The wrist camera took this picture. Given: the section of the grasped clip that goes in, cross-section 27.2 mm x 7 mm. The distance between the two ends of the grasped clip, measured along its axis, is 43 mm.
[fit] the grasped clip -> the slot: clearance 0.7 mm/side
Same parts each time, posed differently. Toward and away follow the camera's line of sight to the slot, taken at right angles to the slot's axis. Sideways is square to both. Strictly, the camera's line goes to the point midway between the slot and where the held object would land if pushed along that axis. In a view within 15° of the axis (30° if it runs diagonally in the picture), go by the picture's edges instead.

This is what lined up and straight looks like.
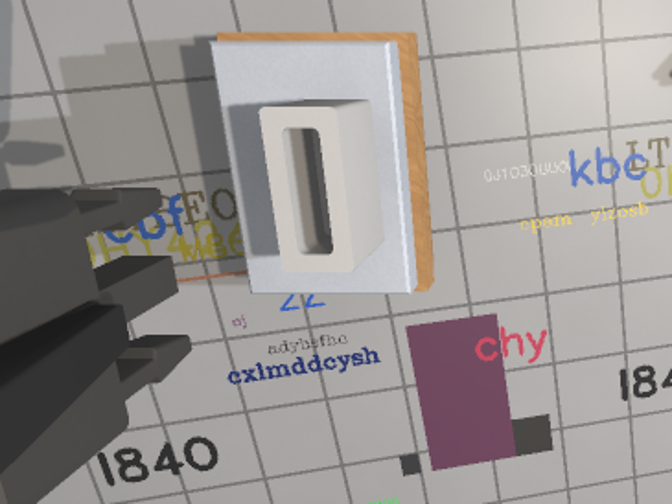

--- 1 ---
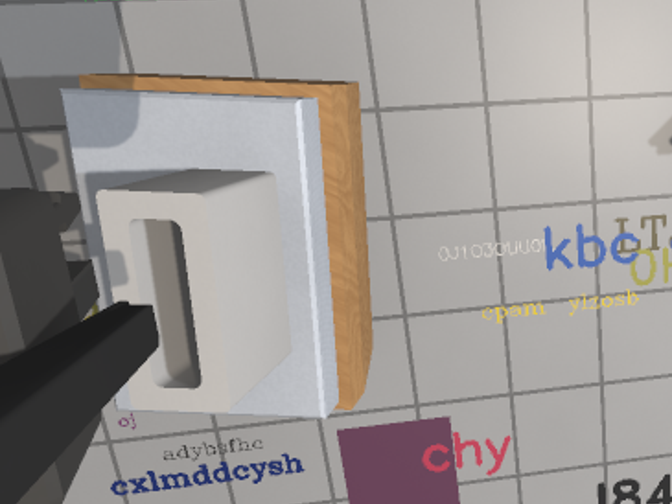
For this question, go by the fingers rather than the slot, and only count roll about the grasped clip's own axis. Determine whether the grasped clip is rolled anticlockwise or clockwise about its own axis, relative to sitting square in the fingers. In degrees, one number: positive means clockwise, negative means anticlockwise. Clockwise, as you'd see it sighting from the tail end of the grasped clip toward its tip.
0
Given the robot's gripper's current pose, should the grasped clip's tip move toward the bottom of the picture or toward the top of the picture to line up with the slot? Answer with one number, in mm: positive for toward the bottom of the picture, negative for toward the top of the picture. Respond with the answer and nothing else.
9.6
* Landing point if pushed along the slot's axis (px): (119, 259)

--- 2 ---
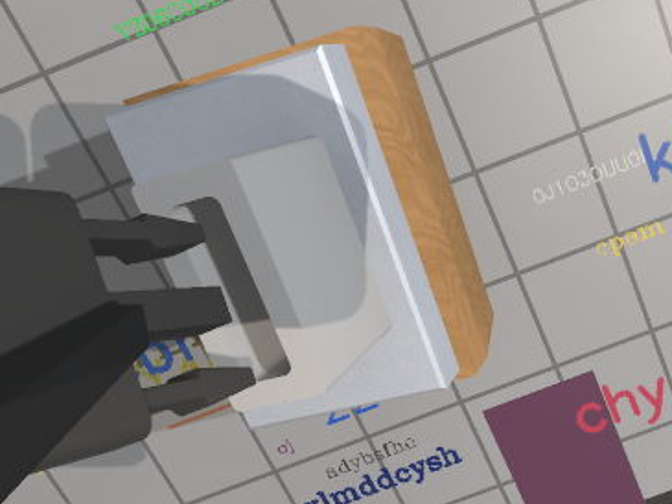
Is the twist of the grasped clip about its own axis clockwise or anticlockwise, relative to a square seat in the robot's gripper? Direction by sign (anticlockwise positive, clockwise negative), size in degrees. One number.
20
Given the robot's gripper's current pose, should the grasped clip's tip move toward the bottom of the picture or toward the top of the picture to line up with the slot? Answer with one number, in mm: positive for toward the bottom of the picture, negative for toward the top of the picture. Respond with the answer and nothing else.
-0.6
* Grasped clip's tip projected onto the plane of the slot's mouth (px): (226, 302)

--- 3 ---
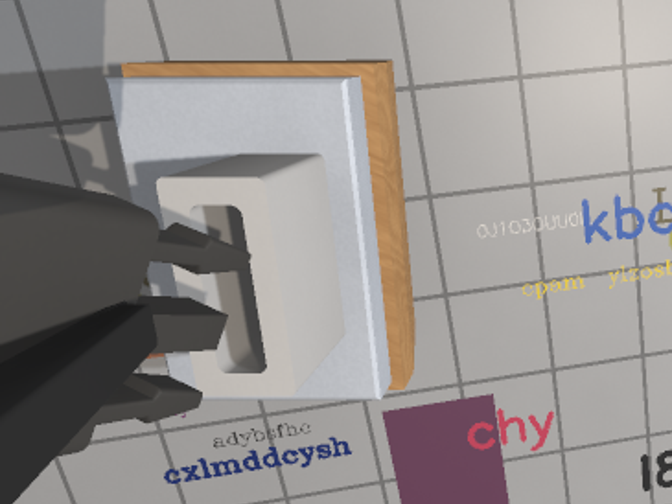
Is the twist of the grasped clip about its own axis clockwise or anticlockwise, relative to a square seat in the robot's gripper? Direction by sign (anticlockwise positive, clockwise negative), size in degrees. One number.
-22
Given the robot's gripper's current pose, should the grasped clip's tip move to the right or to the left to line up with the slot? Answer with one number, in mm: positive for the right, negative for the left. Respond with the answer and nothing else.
-2.3
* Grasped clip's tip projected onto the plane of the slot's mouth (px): (243, 295)

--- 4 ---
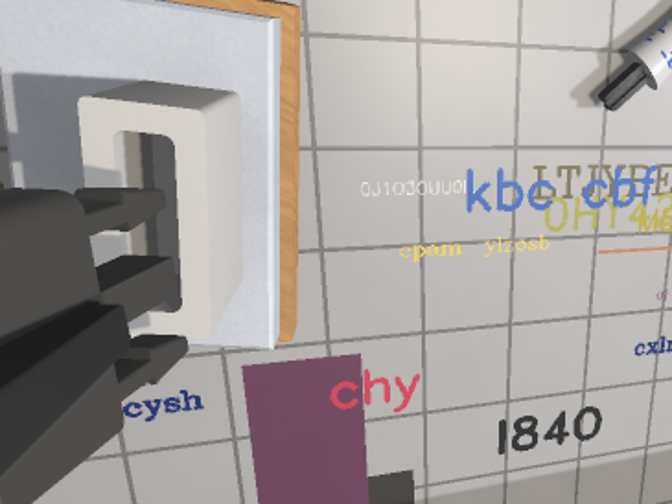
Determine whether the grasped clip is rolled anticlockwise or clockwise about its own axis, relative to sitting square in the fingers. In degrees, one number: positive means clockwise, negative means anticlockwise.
3
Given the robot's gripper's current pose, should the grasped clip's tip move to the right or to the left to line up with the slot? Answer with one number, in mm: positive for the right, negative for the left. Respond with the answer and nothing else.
-2.8
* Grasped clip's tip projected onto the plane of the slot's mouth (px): (174, 250)

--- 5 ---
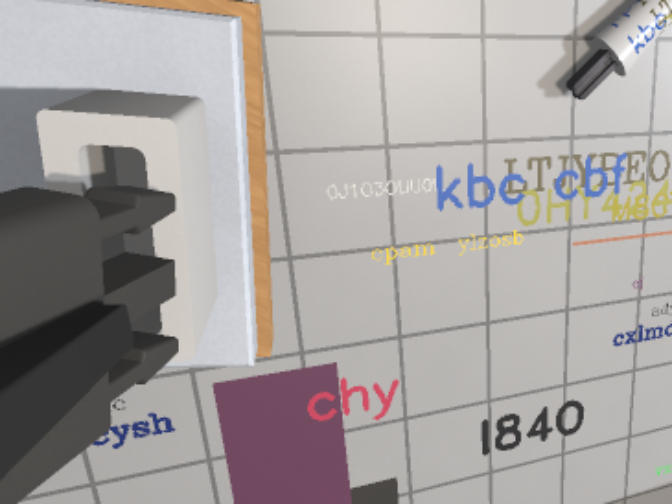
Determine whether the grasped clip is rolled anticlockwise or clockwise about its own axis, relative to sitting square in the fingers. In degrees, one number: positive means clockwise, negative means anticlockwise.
10
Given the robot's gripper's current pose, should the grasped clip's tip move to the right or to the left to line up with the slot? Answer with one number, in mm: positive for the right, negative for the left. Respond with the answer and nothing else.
-3.9
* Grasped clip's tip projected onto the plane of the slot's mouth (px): (157, 266)

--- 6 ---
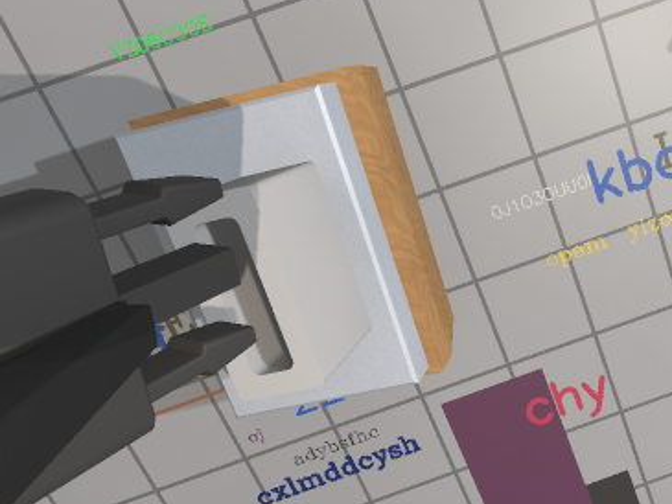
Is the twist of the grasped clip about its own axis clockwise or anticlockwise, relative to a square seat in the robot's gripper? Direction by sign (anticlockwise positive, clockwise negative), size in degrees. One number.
1
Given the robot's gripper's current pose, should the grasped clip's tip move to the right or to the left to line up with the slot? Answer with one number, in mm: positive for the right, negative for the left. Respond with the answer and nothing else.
-8.6
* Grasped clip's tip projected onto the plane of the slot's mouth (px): (282, 227)
